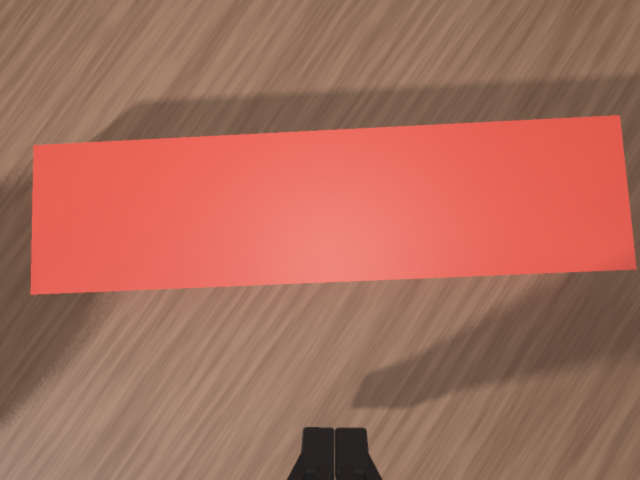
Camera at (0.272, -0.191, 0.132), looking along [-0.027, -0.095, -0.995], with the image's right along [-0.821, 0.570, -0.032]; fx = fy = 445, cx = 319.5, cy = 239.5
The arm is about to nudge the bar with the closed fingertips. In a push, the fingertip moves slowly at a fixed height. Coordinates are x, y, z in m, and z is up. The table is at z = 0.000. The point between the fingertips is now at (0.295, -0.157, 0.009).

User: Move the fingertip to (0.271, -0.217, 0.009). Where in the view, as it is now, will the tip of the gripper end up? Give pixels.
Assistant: (283, 202)

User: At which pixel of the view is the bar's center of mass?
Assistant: (325, 209)

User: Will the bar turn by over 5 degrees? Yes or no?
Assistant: Yes
